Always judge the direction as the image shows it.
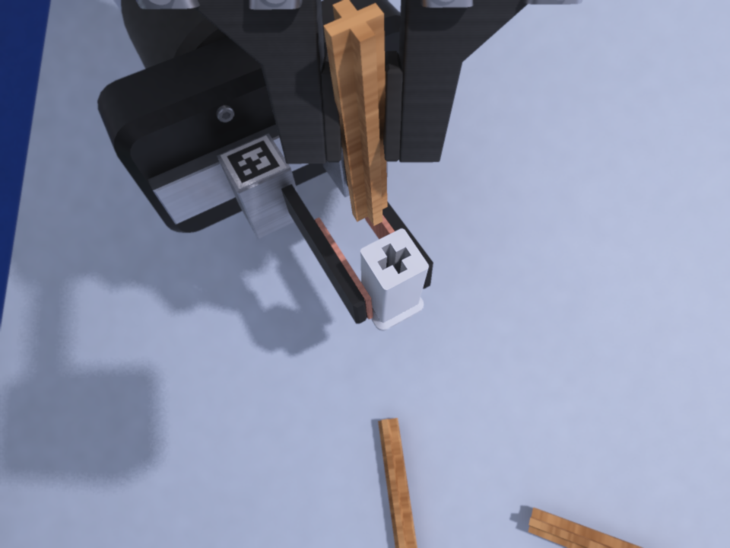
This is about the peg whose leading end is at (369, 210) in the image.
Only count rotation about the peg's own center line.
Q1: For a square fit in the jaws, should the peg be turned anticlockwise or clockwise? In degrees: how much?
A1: 28 degrees clockwise
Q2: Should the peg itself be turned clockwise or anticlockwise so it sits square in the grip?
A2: Clockwise
